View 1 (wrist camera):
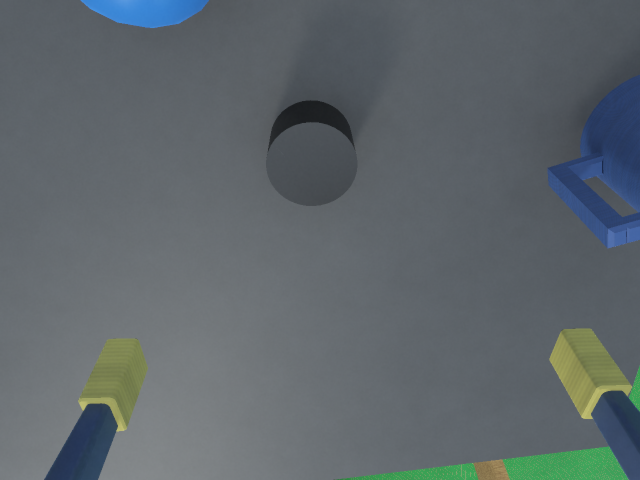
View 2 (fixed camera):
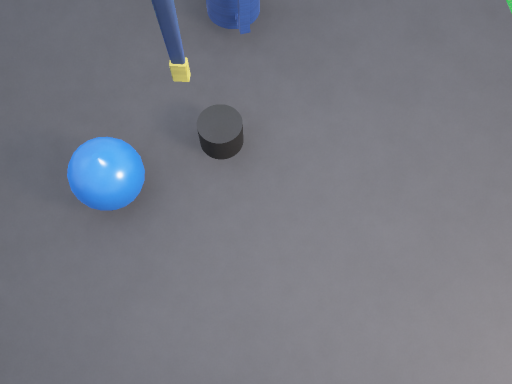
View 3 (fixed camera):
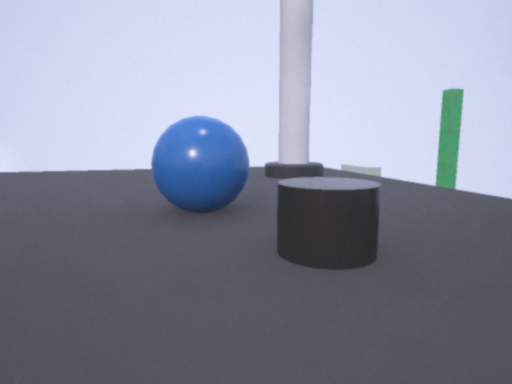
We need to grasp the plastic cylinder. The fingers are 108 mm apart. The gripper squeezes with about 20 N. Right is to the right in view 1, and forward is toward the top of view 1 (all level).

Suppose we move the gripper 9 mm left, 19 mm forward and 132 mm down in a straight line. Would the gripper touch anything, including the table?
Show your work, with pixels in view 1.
Path of the gripper's tip: (350, 349) to (310, 110)
Height above the table: 173 mm to 41 mm
Nothing is in the way.
Answer: No.
